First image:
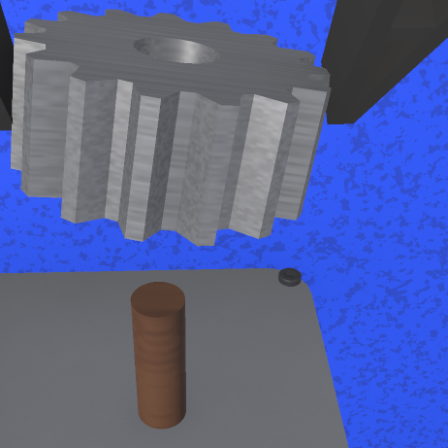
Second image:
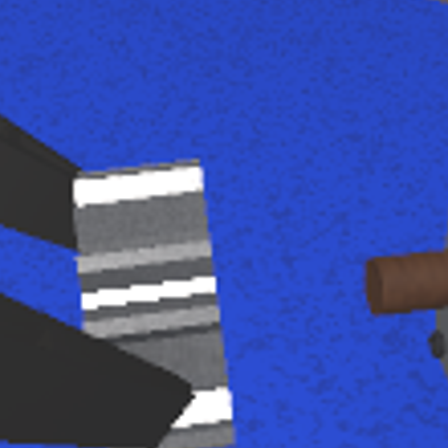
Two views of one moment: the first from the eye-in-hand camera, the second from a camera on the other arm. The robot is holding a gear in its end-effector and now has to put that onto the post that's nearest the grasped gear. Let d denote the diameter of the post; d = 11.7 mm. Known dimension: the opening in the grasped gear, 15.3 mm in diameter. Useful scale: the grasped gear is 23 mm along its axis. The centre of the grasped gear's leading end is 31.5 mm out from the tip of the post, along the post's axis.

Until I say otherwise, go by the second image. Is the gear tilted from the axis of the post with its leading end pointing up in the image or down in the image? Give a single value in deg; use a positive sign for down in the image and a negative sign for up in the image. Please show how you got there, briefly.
Leading end at [216, 301]
20 mm back along its center line: [112, 314]
If it were straight, that would be at [113, 313]
The difference has a component of 1.4 px down in the image
At about 5.29 px/mm, that's 1.4 / 5.29 = 0.3 mm
Its tail end leans asin(0.3 / 20) = 1° that way, so its leading end points up in the image
So: -1
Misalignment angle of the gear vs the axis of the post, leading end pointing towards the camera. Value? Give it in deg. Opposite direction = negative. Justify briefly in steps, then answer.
If it were straight, the gear would be seen about 78° from end-on
It's seen about 90° from end-on
Its tail end leans 90 - 78 = 12° farther from the camera, so its leading end points closer to the camera
So: 12
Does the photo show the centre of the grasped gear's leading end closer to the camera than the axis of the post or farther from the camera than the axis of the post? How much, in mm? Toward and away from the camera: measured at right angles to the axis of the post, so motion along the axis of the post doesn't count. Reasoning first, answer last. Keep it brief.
The second image: leading end at [216, 301], post at [373, 287]
The first image: leading end at [160, 172], post at [157, 299]
Let g be the gap along the axis, d the offset away from the second image's camera, and s the offset downward in the second image
s ≈ -0.9 mm
In the second image it looks 30.2 mm out along the axis: 0.95 g + 0.32 d = 30.2
In the first image it looks 1.4 mm across the axis (right is positive): 0.81 d - 0.58 s = 1.4
Solving: g = 31.4 mm, d = 1.1 mm
So: farther, 1.1 mm
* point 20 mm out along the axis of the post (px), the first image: [155, 222]
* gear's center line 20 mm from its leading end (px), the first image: [174, 68]
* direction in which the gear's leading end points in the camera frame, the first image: [-0.13, 0.86, 0.49]
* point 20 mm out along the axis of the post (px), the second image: [276, 298]
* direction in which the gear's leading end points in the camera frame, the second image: [0.99, -0.13, 0.08]
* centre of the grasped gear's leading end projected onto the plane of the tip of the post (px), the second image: [371, 282]
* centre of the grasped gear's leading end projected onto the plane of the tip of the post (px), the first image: [164, 299]
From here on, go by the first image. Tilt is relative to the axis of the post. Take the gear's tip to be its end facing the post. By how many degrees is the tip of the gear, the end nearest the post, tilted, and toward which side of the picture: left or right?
9° to the left
